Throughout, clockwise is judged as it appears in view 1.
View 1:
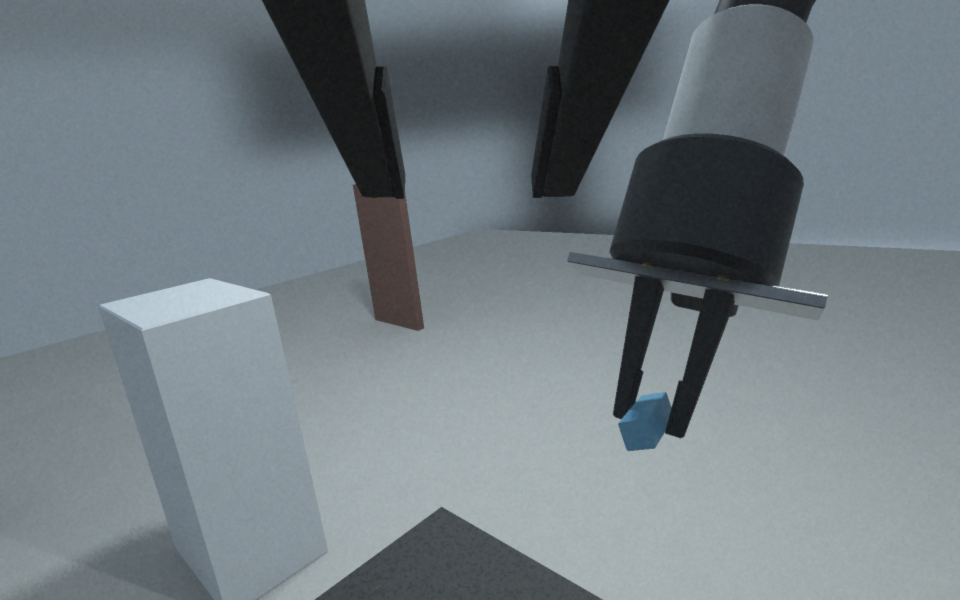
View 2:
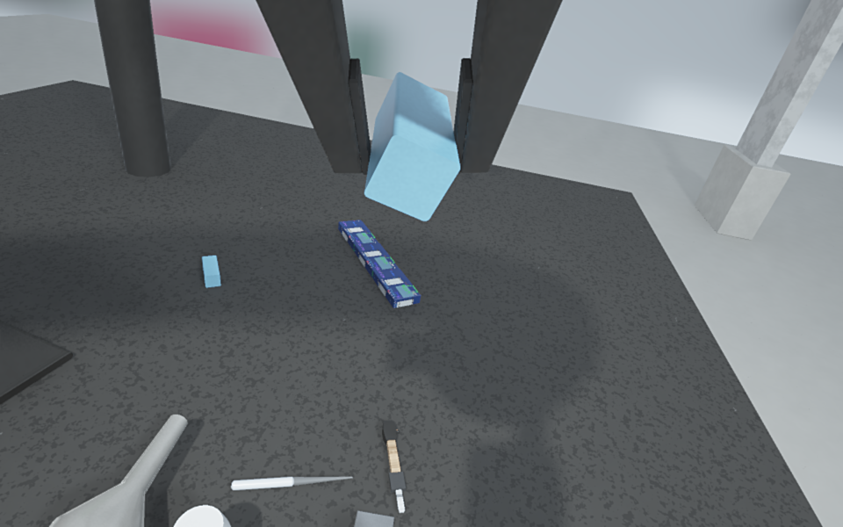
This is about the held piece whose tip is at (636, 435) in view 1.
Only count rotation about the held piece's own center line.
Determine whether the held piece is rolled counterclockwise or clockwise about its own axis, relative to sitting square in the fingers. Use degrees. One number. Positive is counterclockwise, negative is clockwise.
27

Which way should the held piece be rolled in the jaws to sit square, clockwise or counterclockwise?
Clockwise
